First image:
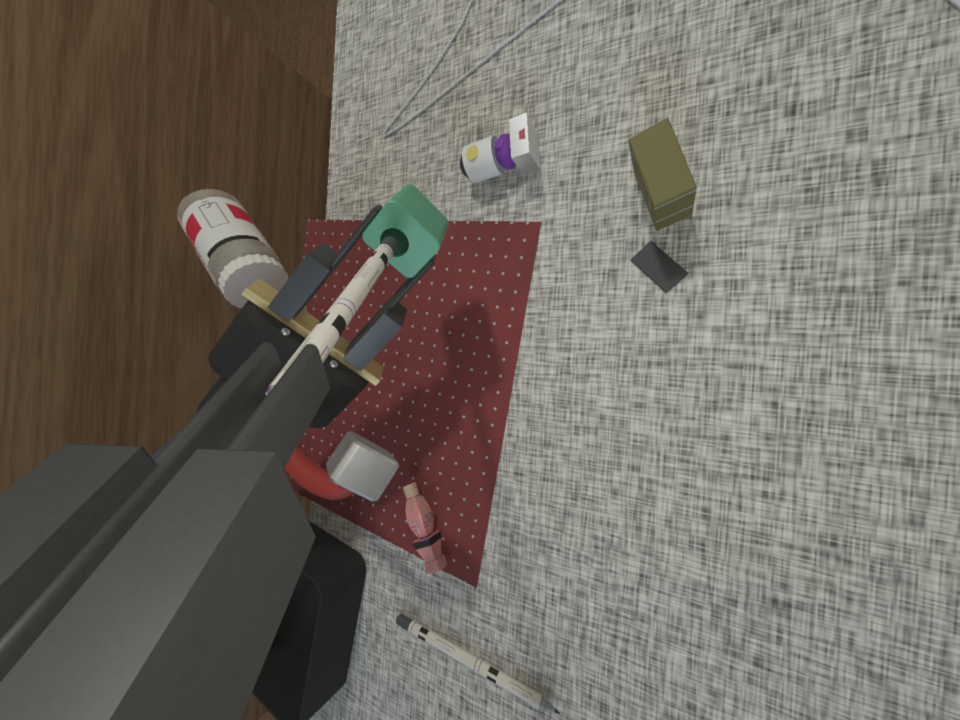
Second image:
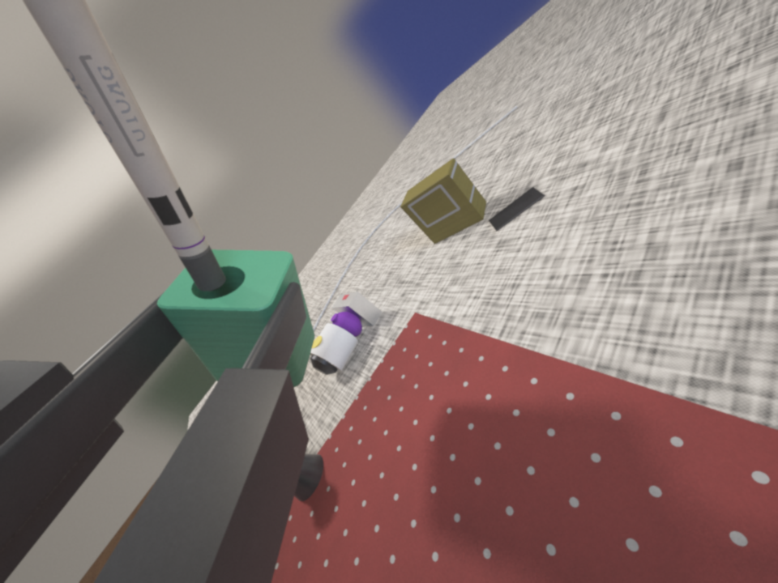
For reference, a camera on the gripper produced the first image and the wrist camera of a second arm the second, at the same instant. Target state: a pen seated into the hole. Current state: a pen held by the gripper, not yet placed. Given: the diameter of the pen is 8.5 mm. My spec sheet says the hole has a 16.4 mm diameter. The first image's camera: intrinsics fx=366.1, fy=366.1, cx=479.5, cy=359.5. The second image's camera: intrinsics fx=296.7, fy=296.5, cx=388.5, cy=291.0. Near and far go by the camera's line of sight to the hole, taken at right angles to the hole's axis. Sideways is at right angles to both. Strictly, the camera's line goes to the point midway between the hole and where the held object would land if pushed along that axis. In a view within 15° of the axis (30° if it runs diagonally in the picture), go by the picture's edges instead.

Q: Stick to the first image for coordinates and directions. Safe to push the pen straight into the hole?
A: Yes. It's lined up and straight, so slide it straight in.
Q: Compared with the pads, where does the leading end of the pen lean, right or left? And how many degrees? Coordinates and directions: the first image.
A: 0.0°
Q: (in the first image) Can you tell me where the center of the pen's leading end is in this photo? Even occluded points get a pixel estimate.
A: [390, 243]
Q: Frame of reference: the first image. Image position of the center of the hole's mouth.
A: [394, 242]
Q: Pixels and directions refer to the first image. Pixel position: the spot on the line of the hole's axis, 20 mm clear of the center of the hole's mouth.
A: [385, 255]
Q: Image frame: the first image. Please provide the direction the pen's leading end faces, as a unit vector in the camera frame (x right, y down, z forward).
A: [0.04, -0.59, 0.81]
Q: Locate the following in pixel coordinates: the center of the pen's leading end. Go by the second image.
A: [212, 284]
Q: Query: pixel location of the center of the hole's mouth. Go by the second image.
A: [218, 281]
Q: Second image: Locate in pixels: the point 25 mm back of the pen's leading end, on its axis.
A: [174, 214]
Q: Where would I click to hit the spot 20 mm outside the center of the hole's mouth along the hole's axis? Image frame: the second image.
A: [190, 228]
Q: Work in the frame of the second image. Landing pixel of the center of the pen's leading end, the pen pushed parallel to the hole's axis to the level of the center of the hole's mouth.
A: [213, 284]
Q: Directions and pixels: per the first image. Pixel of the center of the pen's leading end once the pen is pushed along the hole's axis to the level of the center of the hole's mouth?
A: [391, 243]
